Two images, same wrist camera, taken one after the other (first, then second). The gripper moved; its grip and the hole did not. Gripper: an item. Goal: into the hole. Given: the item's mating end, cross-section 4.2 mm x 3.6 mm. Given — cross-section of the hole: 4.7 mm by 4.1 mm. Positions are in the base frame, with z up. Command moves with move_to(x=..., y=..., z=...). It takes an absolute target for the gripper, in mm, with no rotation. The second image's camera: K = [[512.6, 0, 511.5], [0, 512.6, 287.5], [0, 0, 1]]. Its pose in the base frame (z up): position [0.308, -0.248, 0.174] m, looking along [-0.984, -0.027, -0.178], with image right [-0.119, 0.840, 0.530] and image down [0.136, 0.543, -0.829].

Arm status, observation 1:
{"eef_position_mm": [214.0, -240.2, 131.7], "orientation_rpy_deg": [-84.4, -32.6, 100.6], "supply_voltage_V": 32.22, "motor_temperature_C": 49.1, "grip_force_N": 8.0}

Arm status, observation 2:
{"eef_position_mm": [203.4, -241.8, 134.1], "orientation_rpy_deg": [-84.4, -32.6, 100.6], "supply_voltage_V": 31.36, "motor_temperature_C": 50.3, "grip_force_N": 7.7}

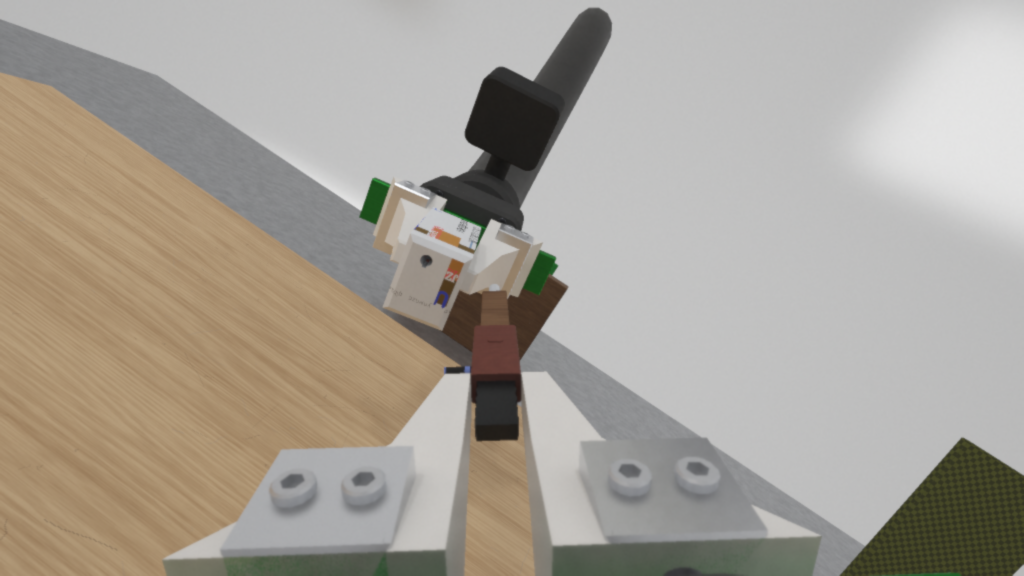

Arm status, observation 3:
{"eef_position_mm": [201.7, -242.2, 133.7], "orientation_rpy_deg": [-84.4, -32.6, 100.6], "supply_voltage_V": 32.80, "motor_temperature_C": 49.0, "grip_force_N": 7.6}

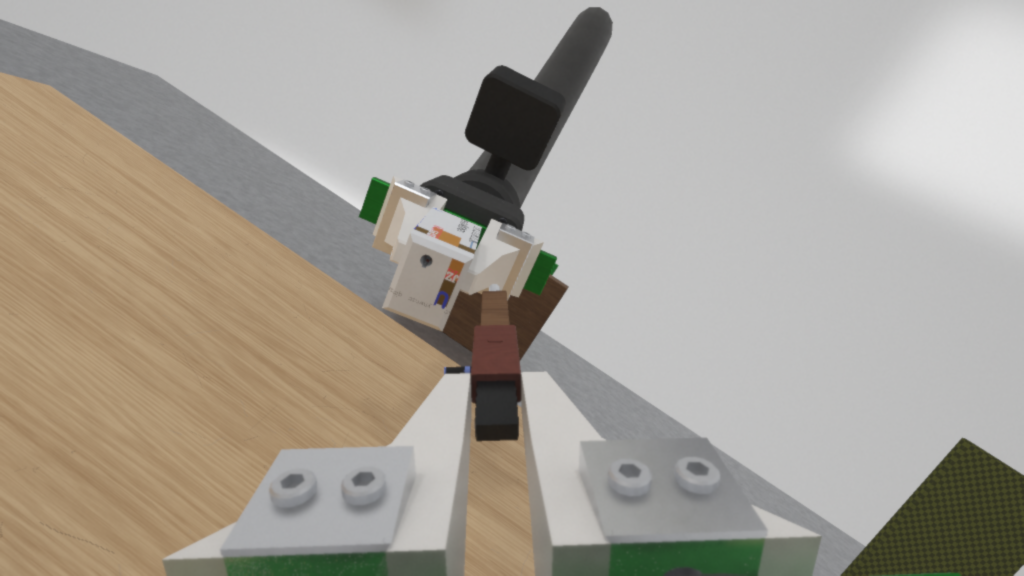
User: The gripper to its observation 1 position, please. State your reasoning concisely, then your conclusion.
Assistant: Now at [201.7, -242.2, 133.7]
Move by [12.3, 2.0, -2.0]
x: 201.7 + 12.3 = 214.0
y: -242.2 + 2.0 = -240.2
z: 133.7 - 2.0 = 131.7
Answer: move_to(x=214.0, y=-240.2, z=131.7)
